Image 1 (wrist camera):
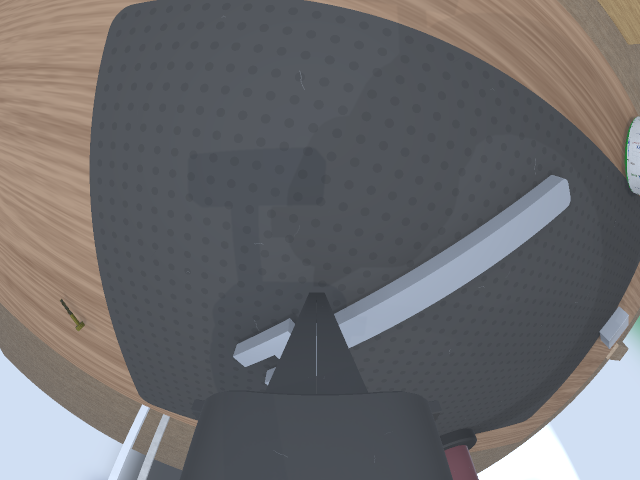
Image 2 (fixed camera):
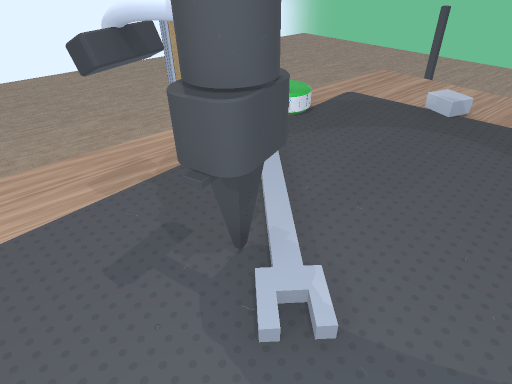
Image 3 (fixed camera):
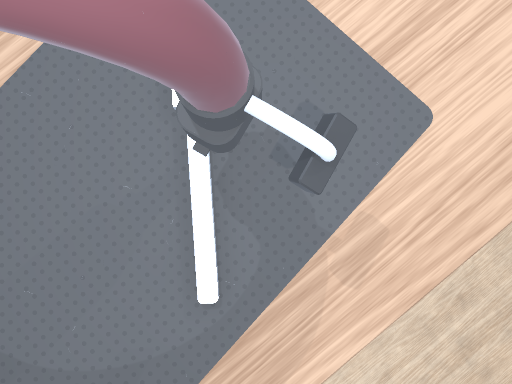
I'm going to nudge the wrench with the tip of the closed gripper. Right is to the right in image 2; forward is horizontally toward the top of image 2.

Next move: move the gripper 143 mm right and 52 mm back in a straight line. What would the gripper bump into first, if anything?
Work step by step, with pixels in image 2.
Path of the gripper's tip: (240, 246) to (436, 292)
Height above the table: 9 mm to 9 mm
After 21 mm, a finger hits the wrench at (270, 245).
Answer: The wrench
